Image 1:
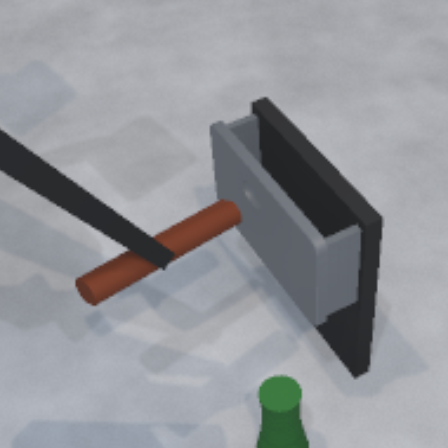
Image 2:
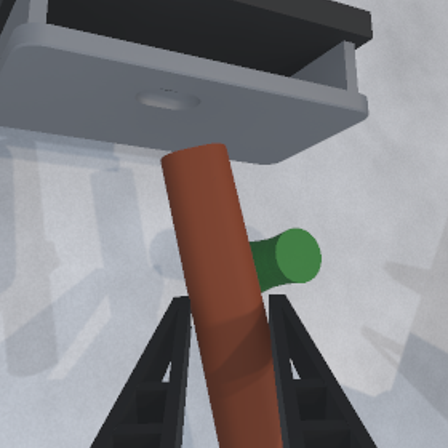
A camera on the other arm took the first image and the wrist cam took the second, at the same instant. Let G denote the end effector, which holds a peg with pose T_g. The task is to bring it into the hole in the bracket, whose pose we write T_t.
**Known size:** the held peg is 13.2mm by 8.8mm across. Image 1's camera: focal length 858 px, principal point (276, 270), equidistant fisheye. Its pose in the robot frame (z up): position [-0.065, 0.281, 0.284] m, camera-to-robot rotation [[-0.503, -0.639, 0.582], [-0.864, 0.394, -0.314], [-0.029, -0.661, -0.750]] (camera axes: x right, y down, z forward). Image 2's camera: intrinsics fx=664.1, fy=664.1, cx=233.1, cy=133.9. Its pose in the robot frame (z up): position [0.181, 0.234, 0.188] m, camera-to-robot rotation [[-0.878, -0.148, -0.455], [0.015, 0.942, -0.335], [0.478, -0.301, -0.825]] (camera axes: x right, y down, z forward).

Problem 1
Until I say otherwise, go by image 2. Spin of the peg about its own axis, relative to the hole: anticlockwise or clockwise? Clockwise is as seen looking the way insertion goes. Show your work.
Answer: Across its tip, its midline runs from (160, 161) to (225, 146)
Matched to the hole, that would run from (163, 155) to (222, 152)
So it's rolled about 28° anticlockwise
Final answer: anticlockwise
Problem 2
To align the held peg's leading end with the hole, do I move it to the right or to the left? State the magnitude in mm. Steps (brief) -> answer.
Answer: Tip at (193, 153), hole at (168, 99)
Gap along the axis ≈ 11.3 mm
Pushed straight in, it lands at (193, 100)
Its miss has a component of 25.6 px to the right
Scale that way ≈ 4.99 px/mm
Offset = 25.6 / 4.99 = 5.1 mm
Final answer: 5.1 mm left
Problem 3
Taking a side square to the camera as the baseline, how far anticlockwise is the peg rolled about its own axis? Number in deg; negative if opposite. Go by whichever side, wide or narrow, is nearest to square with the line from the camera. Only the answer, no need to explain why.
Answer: -1
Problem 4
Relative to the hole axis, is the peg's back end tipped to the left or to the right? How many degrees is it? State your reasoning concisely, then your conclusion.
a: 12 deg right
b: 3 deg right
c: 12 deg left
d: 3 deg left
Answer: Tip at (193, 153)
50 mm back along its center line: (253, 423)
If it were straight, that would be at (192, 432)
The difference has a component of 61.7 px to the right
At about 5.81 px/mm, that's 61.7 / 5.81 = 10.6 mm
Its back end leans asin(10.6 / 50) = 12° that way, so its tip points to the left
Final answer: a
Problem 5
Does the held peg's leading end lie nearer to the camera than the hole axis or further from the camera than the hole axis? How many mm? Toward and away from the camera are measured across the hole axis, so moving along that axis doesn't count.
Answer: 0.3 mm further
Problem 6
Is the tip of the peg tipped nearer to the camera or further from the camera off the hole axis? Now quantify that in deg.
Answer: 0 deg
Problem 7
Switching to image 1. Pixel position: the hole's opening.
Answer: (251, 195)
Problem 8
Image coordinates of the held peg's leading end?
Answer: (230, 211)
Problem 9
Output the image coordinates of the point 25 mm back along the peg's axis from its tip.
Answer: (171, 243)
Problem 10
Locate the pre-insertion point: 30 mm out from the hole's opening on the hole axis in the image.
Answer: (176, 227)
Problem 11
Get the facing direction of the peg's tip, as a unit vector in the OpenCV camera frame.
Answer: [0.75, -0.46, 0.48]
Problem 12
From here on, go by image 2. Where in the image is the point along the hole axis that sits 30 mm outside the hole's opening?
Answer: (165, 249)
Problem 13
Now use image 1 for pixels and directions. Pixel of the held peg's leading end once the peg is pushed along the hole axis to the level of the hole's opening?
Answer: (258, 199)
